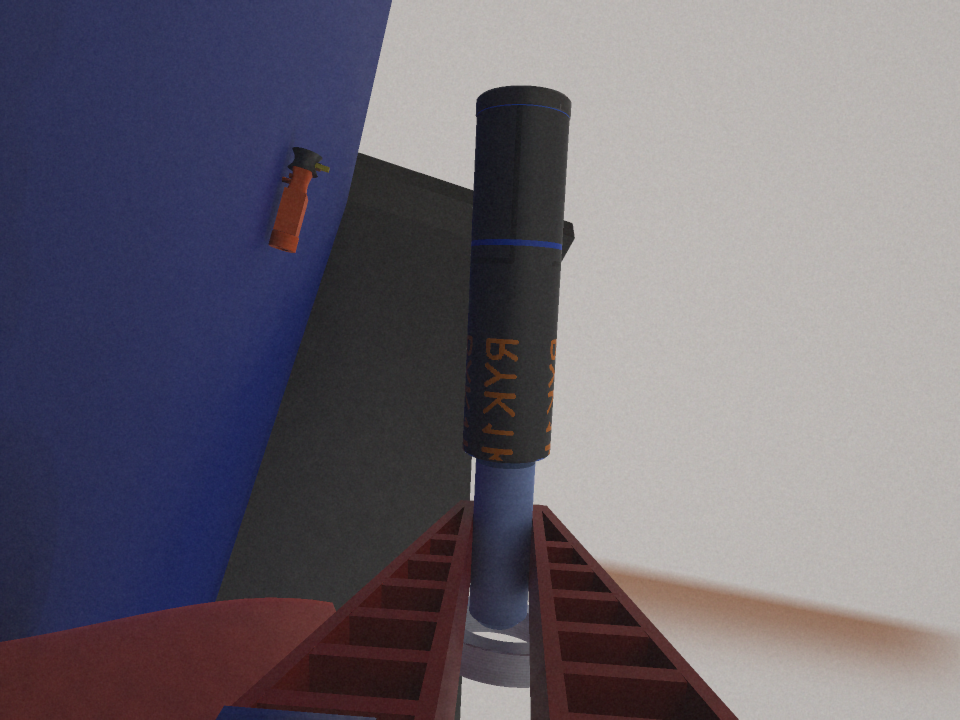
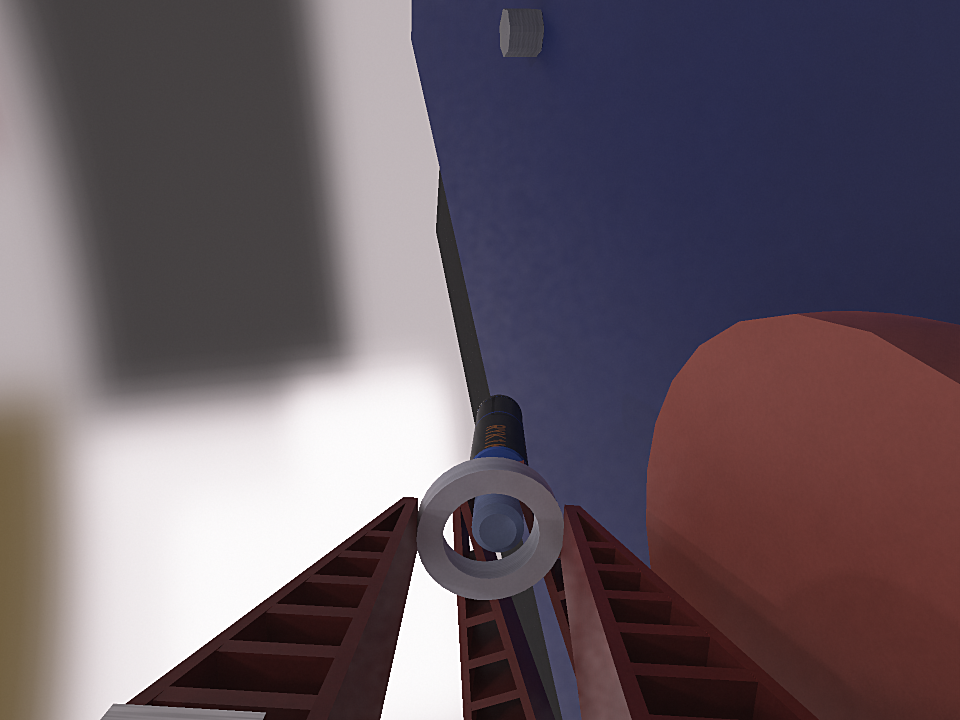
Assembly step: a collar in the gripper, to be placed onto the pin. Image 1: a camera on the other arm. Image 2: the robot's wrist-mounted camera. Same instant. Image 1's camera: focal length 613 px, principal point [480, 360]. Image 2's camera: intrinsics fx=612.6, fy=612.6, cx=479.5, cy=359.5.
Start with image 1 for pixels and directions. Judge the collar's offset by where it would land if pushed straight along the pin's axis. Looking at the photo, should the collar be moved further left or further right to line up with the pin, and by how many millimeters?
Further left, 0.9 mm

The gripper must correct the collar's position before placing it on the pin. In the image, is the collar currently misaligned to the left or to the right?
To the right

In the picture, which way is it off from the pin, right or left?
right

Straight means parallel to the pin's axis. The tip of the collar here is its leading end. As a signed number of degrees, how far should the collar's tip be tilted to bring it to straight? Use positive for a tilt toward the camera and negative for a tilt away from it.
+10°

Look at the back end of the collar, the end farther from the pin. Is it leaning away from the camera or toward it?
Toward it

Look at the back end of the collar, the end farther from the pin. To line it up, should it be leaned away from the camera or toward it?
Away

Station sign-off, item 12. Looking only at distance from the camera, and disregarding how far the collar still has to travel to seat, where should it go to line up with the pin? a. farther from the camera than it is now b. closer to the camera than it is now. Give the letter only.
b

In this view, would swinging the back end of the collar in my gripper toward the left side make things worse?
Yes

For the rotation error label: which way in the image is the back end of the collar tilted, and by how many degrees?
Left, 5°
